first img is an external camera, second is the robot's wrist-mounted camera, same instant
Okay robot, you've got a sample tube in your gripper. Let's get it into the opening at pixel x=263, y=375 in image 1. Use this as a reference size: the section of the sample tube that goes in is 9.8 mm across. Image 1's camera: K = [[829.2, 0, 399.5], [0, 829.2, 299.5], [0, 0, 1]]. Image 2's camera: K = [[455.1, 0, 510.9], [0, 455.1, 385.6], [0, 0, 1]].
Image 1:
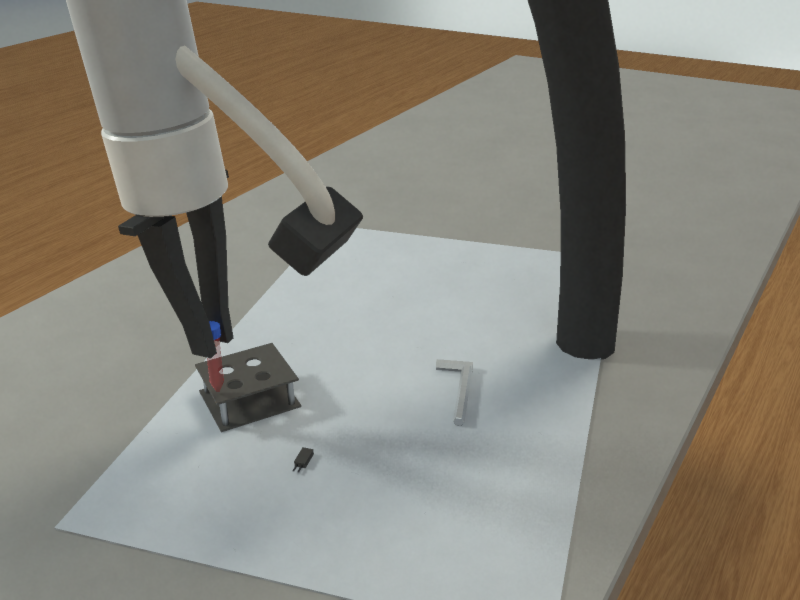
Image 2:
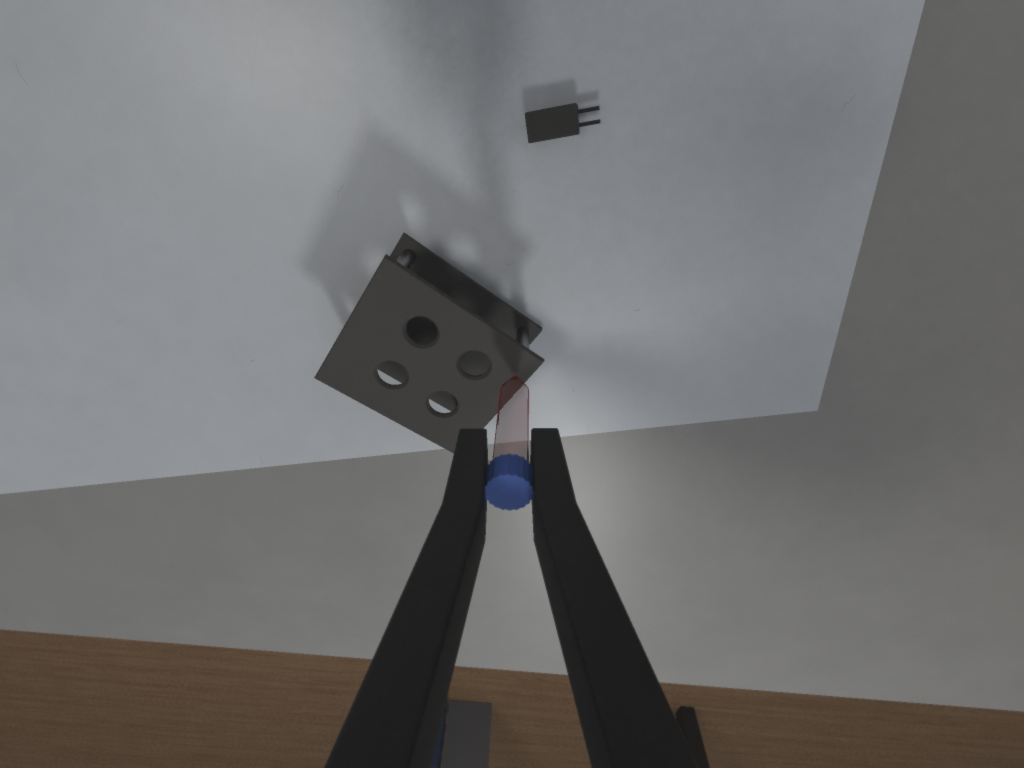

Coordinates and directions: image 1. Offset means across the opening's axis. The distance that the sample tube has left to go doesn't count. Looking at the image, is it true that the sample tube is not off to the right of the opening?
Yes

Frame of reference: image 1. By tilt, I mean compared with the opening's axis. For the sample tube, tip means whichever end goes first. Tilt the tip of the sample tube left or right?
Right

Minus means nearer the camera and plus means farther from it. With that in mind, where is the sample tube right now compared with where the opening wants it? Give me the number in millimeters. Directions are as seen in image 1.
-13.5 mm

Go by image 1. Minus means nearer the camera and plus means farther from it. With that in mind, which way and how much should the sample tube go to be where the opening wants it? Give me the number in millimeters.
+13.5 mm
